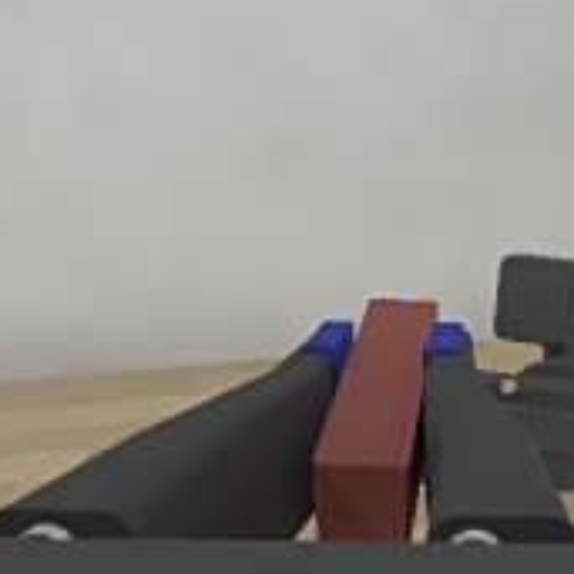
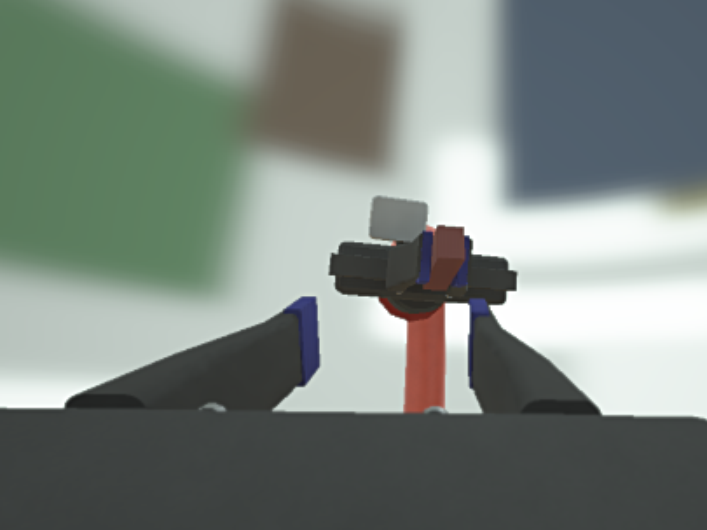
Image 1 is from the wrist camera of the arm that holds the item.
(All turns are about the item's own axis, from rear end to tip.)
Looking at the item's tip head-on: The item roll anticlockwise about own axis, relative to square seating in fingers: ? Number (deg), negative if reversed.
2
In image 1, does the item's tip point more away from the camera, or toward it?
away
